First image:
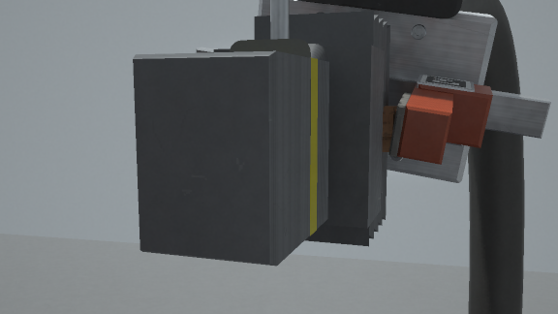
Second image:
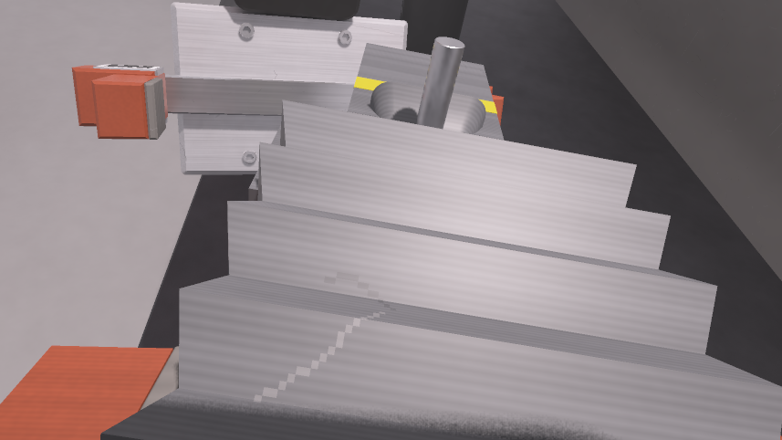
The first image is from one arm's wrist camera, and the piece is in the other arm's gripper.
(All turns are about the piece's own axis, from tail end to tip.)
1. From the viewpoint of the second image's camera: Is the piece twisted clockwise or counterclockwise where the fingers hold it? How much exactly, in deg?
Clockwise, 9 degrees
